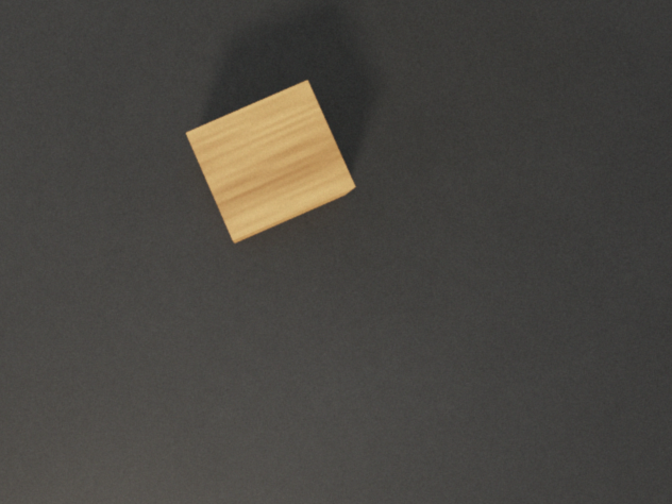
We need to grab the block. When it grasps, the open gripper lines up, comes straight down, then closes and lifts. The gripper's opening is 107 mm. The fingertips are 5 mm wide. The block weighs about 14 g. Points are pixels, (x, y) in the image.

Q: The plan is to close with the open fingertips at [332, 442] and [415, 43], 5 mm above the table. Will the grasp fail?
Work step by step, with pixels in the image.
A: Way in: clear.
Between the pads: nothing. They close 7 mm to the side of it.
Answer: Yes
